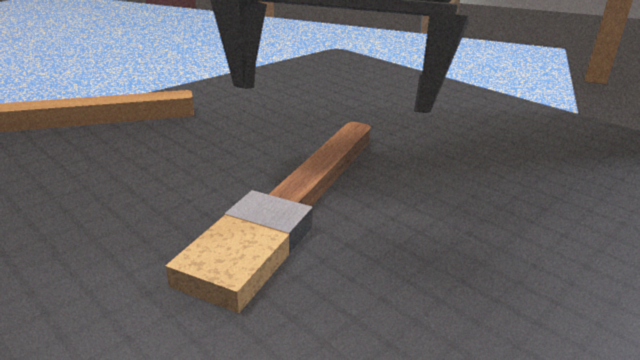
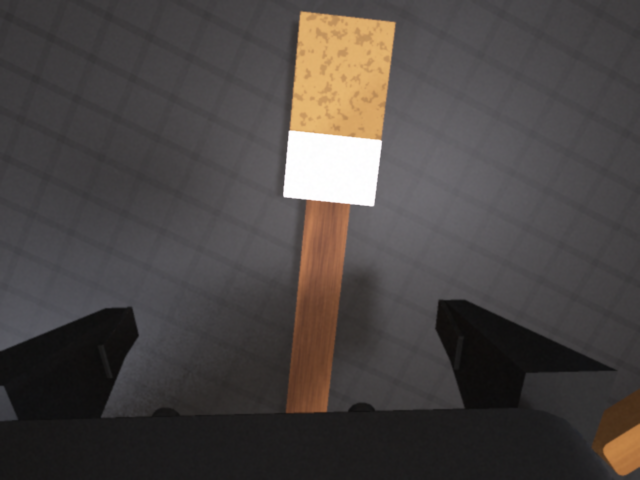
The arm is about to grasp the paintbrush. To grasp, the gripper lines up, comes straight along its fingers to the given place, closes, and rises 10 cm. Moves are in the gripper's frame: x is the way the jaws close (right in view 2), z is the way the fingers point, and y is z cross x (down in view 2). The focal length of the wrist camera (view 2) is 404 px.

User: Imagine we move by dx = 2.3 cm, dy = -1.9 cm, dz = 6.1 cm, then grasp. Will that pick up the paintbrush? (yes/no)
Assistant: yes
